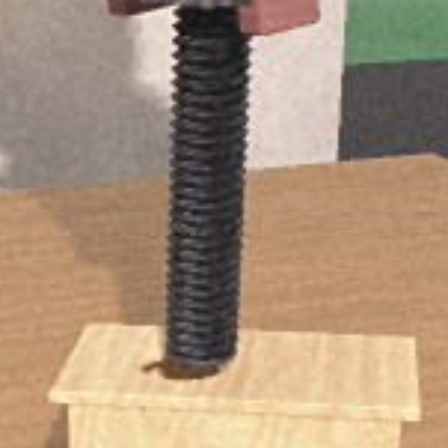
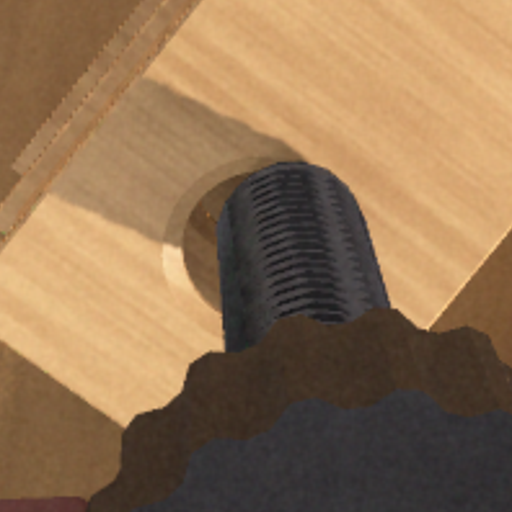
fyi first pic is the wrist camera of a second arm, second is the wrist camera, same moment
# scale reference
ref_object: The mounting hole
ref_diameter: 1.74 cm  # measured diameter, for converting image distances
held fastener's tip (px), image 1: (200, 353)
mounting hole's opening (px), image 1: (181, 361)
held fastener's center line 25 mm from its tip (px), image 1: (205, 239)
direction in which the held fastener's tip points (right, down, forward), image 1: [-0.02, 0.86, 0.50]
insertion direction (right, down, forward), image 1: [0.00, 0.88, 0.47]
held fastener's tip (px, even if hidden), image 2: (290, 230)
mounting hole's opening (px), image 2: (262, 252)
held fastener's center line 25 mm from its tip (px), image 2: (307, 317)
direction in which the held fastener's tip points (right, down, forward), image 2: [-0.11, -0.16, 0.98]
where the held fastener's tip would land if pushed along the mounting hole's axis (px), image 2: (290, 223)
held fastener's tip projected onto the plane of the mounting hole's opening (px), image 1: (200, 363)
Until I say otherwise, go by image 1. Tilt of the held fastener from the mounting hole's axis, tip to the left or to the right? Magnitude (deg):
1° left
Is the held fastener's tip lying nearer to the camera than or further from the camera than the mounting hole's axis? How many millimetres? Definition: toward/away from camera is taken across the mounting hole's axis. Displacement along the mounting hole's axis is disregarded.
1 mm nearer
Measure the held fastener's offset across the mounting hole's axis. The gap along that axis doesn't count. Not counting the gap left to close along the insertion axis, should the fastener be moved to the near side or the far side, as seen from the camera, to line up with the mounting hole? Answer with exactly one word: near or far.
far
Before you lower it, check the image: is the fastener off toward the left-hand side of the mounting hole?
No
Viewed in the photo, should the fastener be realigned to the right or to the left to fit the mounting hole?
Left
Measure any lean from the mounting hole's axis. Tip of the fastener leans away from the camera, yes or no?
Yes
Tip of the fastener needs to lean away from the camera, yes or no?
No
